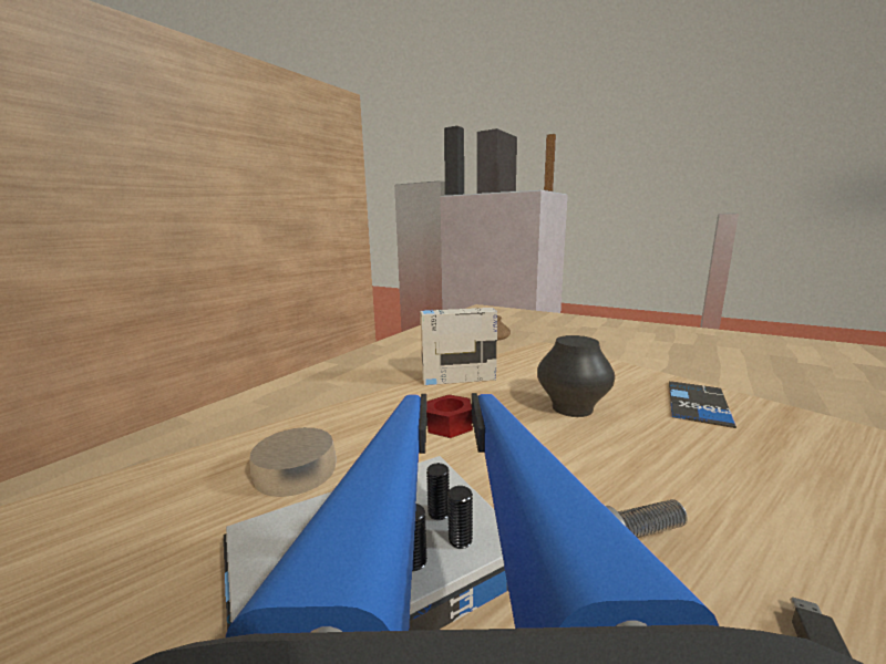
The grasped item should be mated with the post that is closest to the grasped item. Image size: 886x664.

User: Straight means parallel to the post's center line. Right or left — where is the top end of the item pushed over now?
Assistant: It is pushed over to the left.
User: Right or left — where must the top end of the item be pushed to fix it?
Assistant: It must be pushed to the right.
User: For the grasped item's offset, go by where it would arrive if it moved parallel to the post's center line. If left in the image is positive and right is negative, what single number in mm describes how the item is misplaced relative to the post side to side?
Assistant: +3 mm
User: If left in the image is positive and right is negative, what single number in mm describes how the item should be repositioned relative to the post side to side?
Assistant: -3 mm
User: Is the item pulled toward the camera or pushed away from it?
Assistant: pulled
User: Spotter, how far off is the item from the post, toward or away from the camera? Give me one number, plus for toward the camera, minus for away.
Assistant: +2 mm
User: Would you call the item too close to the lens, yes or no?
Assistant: Yes
